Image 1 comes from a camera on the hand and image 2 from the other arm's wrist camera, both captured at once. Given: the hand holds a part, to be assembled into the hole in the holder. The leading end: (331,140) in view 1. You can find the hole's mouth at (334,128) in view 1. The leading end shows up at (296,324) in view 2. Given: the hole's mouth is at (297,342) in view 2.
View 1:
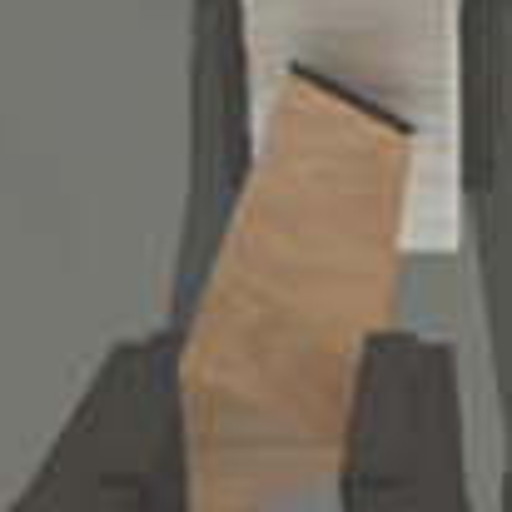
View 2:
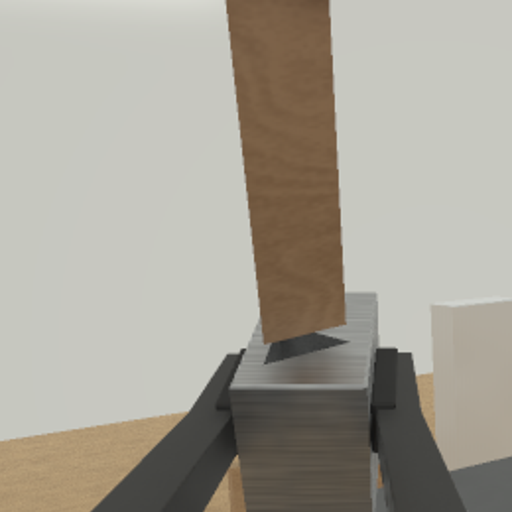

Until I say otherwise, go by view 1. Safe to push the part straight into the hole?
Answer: Yes. It's lined up and straight, so slide it straight in.
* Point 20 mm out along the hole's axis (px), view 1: (318,187)
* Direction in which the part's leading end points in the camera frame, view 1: [0.00, -0.42, 0.91]
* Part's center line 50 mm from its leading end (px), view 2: (275,77)
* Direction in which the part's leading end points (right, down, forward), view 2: [-0.01, 0.89, 0.46]
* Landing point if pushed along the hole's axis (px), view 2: (297,342)
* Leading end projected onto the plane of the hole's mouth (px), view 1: (334,128)
